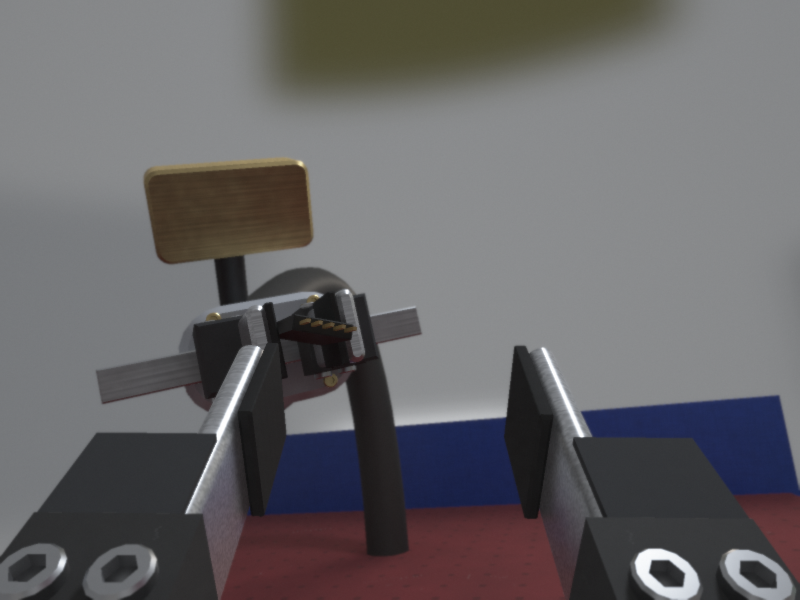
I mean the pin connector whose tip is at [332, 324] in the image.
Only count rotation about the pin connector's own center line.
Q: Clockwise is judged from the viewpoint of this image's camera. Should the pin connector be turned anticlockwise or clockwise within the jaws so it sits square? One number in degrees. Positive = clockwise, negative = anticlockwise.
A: -20
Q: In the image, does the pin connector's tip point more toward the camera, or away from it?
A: Toward
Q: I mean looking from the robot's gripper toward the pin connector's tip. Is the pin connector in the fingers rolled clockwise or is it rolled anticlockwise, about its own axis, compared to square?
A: Anticlockwise
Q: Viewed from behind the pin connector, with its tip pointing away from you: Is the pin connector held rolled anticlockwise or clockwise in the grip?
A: Anticlockwise
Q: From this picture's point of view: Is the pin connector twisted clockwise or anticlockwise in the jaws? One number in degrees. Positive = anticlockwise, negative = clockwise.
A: -20
